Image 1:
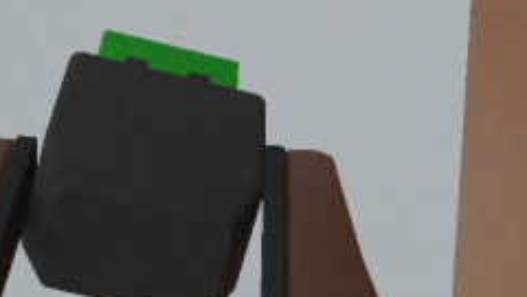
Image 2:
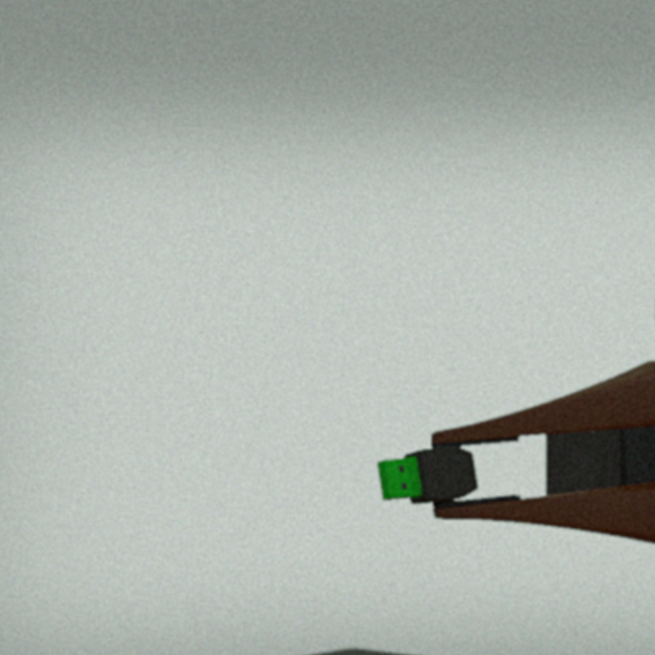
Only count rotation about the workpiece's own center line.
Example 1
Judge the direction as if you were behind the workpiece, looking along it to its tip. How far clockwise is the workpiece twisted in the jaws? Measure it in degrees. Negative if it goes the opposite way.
13

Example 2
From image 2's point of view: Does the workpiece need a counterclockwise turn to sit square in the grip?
no

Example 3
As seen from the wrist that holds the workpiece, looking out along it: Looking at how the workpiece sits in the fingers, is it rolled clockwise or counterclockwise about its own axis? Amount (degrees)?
clockwise, 13°

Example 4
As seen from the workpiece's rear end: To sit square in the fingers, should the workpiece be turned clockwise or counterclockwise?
counterclockwise
